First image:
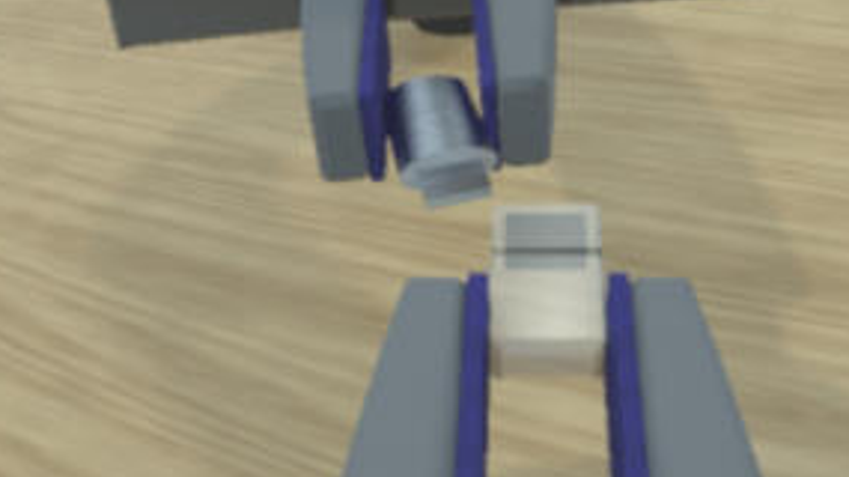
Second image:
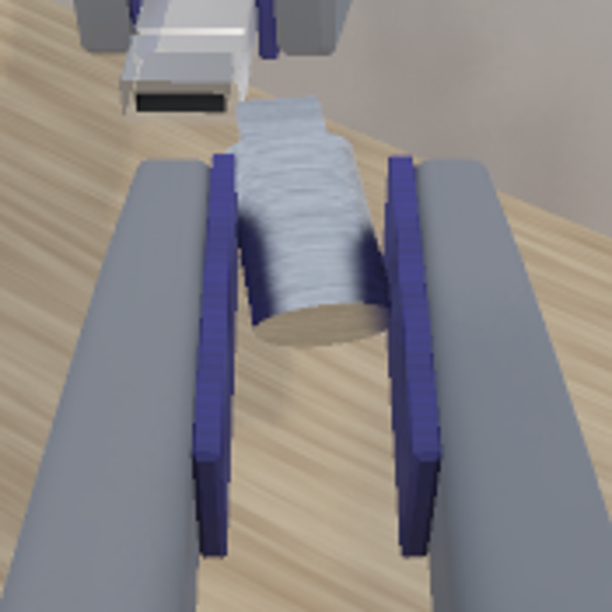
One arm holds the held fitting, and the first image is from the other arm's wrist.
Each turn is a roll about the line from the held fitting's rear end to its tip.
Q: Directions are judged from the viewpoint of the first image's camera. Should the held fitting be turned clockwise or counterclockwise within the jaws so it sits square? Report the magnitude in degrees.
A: clockwise, 3°
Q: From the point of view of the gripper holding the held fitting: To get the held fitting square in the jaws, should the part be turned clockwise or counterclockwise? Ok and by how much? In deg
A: counterclockwise, 3°
